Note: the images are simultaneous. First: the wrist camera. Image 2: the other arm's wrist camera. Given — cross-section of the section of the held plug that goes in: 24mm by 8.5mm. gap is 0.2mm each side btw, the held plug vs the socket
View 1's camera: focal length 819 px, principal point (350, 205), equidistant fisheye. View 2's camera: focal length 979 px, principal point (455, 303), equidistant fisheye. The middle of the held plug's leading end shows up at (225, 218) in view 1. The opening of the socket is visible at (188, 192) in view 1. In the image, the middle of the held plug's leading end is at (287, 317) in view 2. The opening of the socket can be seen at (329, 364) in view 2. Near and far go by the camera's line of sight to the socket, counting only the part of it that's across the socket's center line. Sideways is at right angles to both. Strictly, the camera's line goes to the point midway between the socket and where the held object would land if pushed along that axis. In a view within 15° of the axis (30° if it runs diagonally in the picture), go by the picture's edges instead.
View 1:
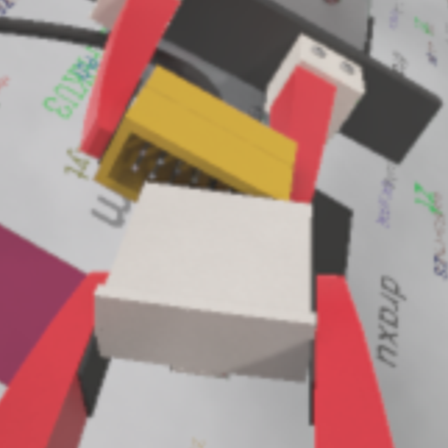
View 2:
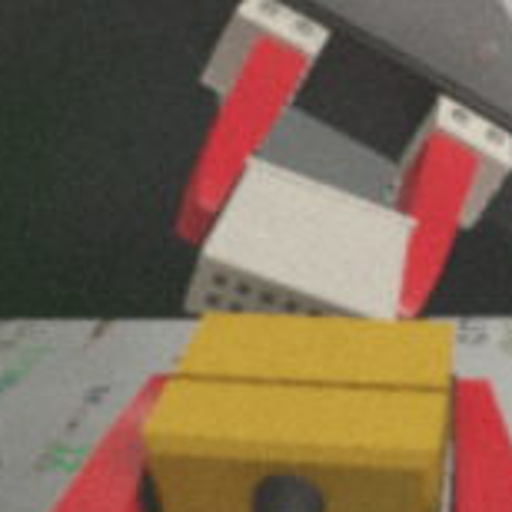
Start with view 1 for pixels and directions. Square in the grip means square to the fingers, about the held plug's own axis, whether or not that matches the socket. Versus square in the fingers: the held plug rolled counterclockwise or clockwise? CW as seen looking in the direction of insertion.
Clockwise
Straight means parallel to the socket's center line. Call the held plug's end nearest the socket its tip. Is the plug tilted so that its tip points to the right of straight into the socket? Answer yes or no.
no
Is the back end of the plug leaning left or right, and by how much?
Right, 2°
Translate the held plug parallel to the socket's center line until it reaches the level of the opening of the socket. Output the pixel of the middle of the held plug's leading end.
(230, 198)
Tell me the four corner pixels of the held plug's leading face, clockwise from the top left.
(145, 181), (311, 203), (302, 253), (143, 232)
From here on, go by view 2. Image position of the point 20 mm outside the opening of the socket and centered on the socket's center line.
(354, 281)
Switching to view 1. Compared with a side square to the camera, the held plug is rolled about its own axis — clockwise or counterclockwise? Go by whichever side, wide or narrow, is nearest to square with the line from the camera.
Counterclockwise
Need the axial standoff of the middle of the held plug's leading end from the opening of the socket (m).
0.0060 m
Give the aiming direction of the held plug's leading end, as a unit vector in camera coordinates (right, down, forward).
[-0.03, -0.48, 0.88]
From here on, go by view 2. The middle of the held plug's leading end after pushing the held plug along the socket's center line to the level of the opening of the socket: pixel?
(276, 343)
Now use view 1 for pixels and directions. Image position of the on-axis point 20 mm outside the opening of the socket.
(163, 263)
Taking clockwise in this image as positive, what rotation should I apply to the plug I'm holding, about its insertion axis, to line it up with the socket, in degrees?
+22°
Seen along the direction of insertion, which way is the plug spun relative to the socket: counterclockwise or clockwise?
It's spun counterclockwise.
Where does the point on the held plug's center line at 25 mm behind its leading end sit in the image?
(205, 321)
